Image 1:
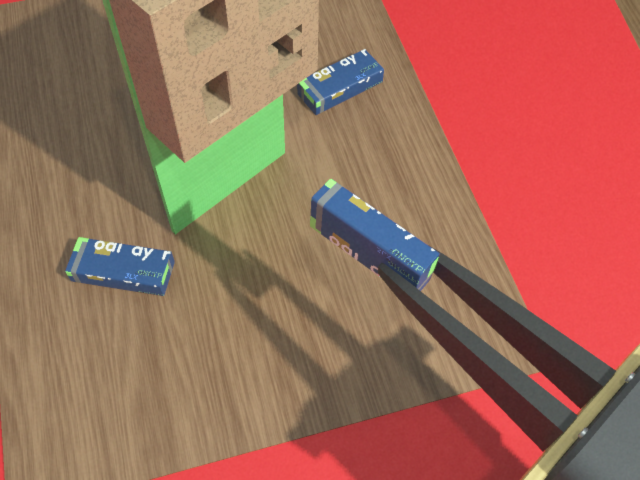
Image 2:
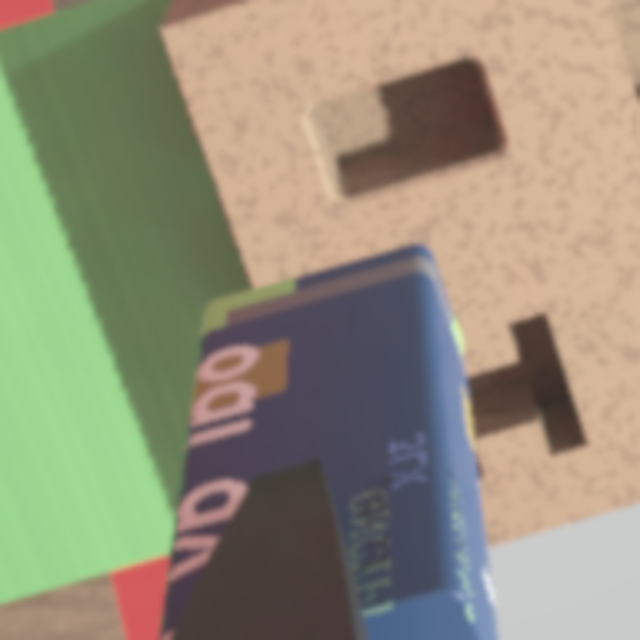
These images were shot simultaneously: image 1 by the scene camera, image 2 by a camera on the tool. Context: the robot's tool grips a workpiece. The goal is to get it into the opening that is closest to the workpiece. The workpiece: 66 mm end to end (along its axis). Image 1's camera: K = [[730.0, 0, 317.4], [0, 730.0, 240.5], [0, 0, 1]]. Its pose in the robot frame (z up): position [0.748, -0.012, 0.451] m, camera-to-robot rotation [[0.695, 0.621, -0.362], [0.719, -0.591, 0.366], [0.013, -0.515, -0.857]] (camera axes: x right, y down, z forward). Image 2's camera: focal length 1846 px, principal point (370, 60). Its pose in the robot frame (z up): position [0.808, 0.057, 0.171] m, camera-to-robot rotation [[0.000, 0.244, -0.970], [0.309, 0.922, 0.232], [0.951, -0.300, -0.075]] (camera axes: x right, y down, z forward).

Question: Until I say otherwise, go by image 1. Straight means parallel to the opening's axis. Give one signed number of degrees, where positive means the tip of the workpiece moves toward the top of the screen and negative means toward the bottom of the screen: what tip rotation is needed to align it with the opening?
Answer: 5.2

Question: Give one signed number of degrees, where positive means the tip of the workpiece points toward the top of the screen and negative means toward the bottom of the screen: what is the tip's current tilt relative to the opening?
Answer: -5.2

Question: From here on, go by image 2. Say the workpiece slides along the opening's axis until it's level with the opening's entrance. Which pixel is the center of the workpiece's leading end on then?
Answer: (343, 133)

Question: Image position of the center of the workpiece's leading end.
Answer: (333, 328)

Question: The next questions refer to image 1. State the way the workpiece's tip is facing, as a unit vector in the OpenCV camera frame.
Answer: [-0.77, -0.56, 0.30]

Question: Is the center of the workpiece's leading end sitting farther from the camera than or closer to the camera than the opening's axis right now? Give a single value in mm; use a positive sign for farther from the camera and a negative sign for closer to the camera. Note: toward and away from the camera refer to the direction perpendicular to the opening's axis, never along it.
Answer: 7.6

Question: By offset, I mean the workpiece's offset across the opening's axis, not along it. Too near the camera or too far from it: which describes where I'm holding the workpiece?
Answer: Too far from it.

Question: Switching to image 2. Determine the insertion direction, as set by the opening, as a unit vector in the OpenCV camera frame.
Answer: [0.00, -0.24, 0.97]

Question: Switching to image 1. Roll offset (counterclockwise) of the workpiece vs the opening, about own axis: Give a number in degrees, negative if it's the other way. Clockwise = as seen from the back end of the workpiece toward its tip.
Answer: -0.7

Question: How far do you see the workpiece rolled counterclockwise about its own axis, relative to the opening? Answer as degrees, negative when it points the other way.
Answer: -0.7

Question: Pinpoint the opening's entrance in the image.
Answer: (217, 97)

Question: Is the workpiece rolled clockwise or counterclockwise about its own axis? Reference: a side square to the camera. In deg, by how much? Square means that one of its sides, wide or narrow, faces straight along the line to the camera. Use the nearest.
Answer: 28.4° clockwise

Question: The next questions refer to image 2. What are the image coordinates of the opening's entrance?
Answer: (405, 130)

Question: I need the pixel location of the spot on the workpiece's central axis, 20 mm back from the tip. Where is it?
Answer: (333, 417)

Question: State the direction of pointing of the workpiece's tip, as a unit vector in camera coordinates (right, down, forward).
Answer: [-0.01, -0.35, 0.94]

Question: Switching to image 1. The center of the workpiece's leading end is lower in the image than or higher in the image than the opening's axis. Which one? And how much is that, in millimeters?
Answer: 6.8 mm lower

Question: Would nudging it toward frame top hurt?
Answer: No

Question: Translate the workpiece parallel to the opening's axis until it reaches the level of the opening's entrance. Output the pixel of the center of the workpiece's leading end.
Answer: (215, 112)

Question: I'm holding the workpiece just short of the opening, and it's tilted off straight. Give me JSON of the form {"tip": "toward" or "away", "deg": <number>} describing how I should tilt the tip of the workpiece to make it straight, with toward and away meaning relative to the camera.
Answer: {"tip": "away", "deg": 4.0}

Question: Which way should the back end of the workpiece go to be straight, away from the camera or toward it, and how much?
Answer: Toward the camera, 4.0 degrees.

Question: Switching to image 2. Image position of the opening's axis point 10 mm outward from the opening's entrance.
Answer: (406, 148)

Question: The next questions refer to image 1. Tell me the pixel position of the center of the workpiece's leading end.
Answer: (320, 202)
